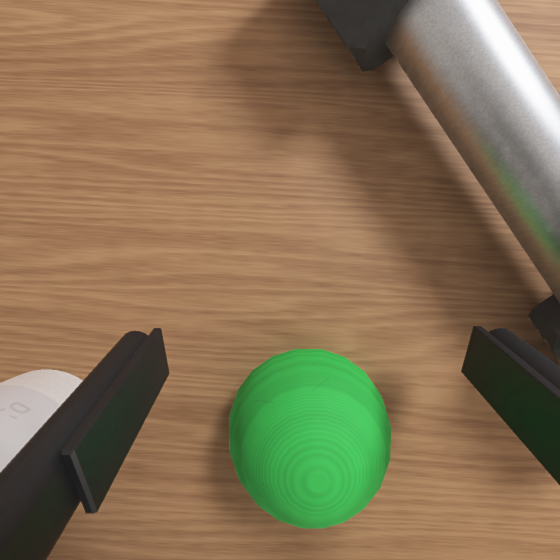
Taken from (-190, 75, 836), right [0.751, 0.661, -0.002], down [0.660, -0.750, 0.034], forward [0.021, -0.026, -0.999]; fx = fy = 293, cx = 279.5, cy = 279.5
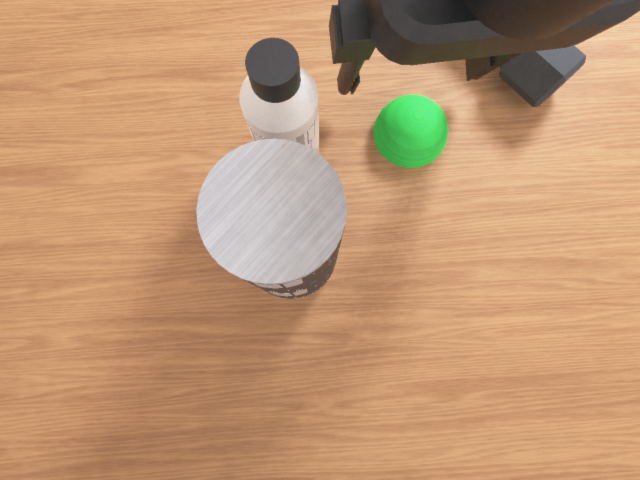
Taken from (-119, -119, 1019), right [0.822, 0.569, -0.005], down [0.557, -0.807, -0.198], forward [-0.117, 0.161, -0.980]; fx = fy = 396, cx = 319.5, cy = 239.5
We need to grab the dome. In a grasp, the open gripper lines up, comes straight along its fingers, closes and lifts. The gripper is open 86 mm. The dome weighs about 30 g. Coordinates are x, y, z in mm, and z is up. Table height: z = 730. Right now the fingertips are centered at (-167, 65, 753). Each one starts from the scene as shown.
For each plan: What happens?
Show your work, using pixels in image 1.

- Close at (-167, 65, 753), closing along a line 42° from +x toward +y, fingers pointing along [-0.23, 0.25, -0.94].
Open fingertips: (166, 350) and (465, 348)
Their height above the table: 23 mm
Way in: clear.
Between the pads: nothing. They close 5 mm to the side of it.
Answer: The fingers miss it, and close on air.

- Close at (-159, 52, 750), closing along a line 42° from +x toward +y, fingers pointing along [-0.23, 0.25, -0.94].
Open fingertips: (163, 396) and (452, 394)
Their height above the table: 20 mm
Way in: clear.
The fingers overlap it by 11 mm from their tips.
They meet a corner or a slope.
That's too steep for friction to hold.
Answer: It slips out of the fingers as they lift.
